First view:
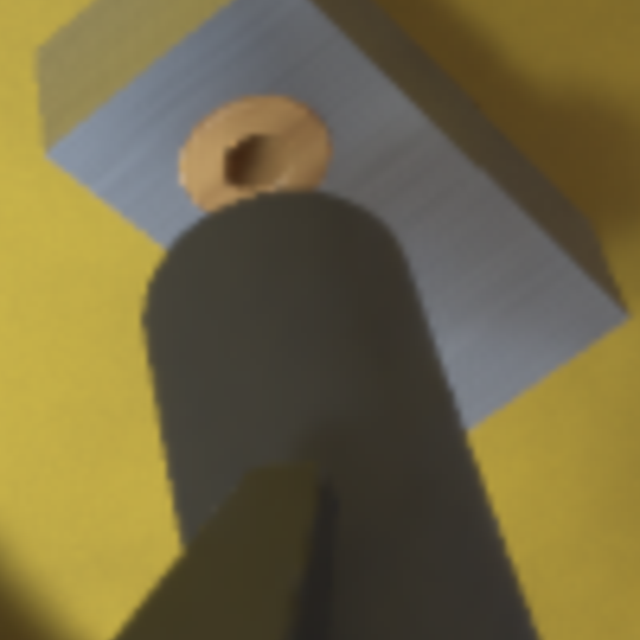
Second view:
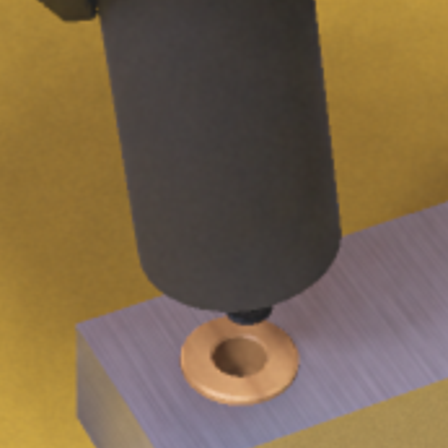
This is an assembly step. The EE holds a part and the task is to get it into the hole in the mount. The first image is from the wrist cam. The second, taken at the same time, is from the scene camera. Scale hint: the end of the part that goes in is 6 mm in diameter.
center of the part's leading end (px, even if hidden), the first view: (261, 236)
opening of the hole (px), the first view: (257, 164)
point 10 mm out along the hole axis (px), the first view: (274, 232)
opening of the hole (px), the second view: (239, 355)
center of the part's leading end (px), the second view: (249, 309)
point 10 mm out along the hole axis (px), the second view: (242, 296)
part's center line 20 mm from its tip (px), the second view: (232, 185)
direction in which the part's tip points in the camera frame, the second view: [0.09, 0.76, 0.64]
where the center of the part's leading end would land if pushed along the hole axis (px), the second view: (246, 362)
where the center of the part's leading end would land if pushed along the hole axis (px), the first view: (246, 175)
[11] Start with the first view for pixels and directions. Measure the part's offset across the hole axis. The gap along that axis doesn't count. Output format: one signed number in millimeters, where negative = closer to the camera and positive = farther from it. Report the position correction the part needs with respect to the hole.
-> -0.9
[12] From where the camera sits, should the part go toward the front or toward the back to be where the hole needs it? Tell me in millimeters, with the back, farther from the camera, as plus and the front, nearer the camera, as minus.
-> -0.9 mm
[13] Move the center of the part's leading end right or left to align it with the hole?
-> right
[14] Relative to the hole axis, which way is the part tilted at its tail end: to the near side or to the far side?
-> near side
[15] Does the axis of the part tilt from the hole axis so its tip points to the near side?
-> no
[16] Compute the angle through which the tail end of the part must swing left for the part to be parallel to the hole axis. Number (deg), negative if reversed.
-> 0
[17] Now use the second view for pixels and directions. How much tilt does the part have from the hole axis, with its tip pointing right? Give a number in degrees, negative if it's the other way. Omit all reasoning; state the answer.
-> 8
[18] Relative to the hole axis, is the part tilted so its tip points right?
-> yes
